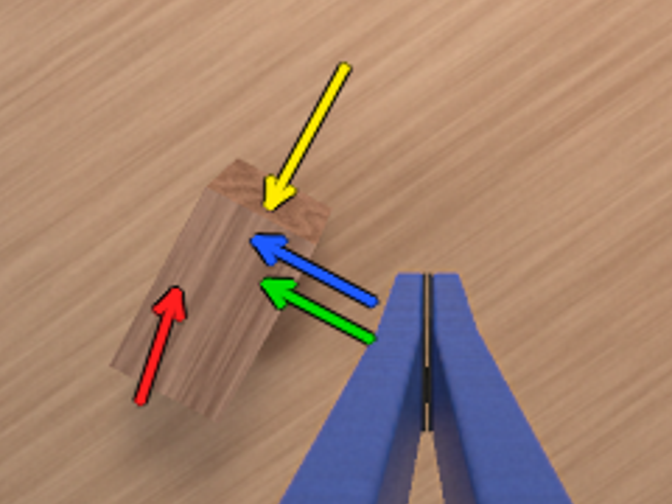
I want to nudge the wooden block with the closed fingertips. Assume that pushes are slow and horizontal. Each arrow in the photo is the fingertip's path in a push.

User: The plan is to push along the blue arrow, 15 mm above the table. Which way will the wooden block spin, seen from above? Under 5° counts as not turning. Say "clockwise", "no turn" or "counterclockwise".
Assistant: counterclockwise

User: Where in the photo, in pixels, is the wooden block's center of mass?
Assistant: (229, 281)

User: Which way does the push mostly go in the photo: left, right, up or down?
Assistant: left

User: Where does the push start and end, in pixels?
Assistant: From (372, 301) to (257, 240)
